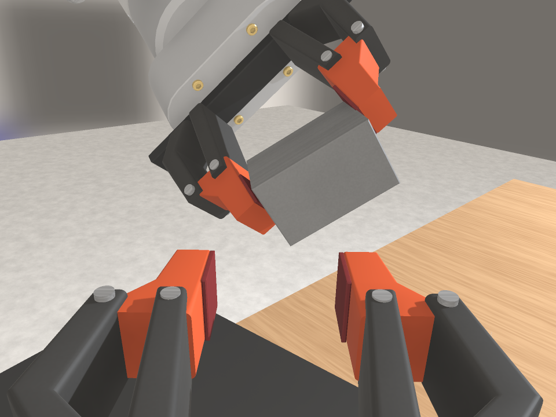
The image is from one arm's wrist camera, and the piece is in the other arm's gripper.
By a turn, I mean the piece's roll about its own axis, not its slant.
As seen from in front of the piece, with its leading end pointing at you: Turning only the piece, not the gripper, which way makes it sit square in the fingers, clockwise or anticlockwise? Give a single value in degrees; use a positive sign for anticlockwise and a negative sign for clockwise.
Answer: 12.2
